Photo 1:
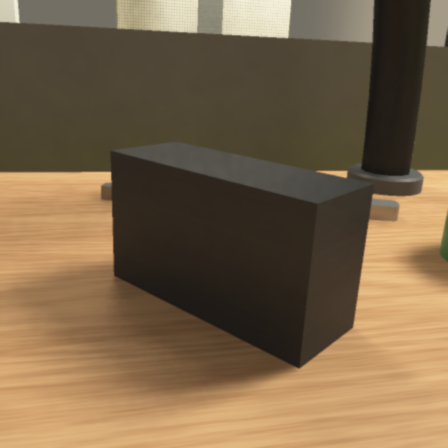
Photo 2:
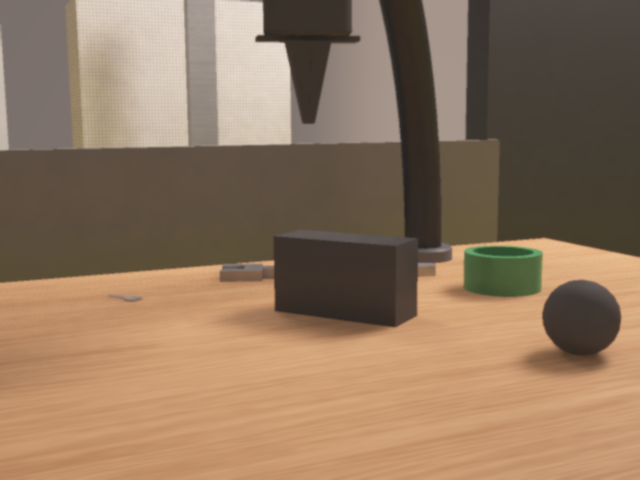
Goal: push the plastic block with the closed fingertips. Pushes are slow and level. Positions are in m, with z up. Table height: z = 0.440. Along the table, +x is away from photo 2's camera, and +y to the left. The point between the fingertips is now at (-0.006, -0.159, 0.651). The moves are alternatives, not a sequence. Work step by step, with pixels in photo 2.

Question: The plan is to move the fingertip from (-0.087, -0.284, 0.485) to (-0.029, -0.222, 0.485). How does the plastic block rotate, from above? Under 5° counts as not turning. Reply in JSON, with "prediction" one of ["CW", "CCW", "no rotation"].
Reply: Center of mass: (344, 275)
Path: (432, 288) to (368, 277)
The line of the push goes through the center of mass.
That leaves almost no lever to turn it.
Answer: {"prediction": "no rotation"}

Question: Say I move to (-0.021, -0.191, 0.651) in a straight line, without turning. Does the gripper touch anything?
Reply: Path of the gripper's tip: (308, 123) to (338, 123)
Height above the table: 0.211 m to 0.211 m
Nothing is in the way.
Answer: No.
